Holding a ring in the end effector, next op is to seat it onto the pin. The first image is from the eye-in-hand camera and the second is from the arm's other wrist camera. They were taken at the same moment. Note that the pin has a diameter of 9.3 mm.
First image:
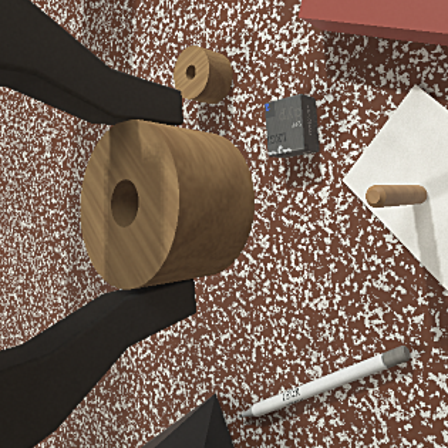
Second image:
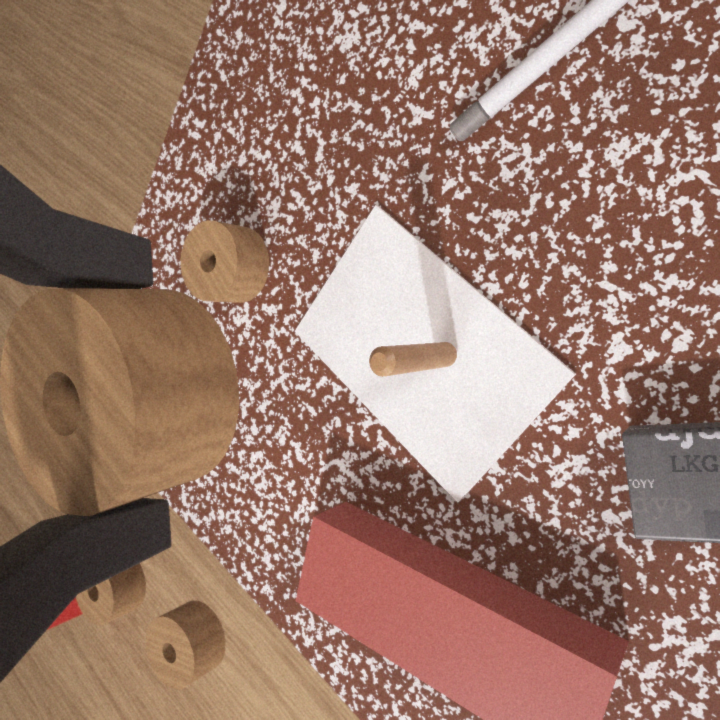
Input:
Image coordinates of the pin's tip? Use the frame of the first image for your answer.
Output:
(373, 196)
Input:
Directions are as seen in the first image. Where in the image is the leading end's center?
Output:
(203, 203)
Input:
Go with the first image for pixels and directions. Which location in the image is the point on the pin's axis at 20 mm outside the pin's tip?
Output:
(347, 197)
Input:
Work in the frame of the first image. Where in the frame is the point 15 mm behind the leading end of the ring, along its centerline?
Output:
(148, 203)
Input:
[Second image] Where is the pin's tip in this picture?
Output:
(378, 361)
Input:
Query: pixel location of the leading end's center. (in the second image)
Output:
(169, 386)
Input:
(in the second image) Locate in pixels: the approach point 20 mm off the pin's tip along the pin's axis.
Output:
(341, 365)
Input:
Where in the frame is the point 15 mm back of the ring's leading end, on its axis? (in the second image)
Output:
(93, 398)
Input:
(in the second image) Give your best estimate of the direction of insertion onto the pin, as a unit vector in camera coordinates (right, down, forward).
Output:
[0.54, -0.05, 0.84]
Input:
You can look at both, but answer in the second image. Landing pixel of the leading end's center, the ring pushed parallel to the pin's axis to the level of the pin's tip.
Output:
(392, 361)
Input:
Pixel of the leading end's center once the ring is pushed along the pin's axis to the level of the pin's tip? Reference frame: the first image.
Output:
(363, 196)
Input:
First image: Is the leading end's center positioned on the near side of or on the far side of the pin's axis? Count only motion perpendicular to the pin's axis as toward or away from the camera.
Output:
Far side
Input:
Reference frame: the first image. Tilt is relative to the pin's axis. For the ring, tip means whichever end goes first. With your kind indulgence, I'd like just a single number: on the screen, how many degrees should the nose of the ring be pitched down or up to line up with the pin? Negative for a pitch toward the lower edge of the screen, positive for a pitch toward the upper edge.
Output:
+2°
